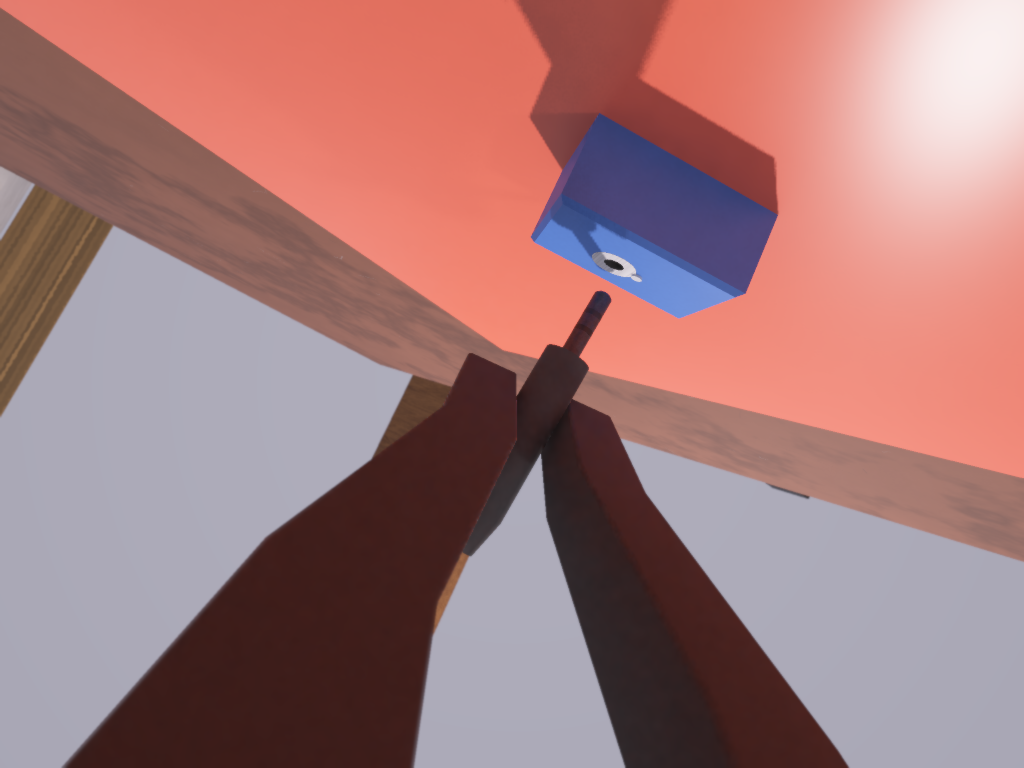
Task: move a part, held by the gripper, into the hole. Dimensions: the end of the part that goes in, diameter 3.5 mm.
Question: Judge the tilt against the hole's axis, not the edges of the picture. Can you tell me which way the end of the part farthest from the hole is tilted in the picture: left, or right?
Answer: Left

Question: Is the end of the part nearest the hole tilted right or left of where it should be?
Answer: right

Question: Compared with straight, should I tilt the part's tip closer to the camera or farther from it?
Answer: Closer to the camera.

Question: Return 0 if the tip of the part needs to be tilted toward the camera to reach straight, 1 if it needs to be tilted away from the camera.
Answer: 0

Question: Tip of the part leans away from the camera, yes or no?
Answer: Yes

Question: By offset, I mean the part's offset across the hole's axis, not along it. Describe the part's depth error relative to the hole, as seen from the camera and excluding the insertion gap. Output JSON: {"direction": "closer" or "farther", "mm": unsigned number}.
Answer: {"direction": "farther", "mm": 6.3}
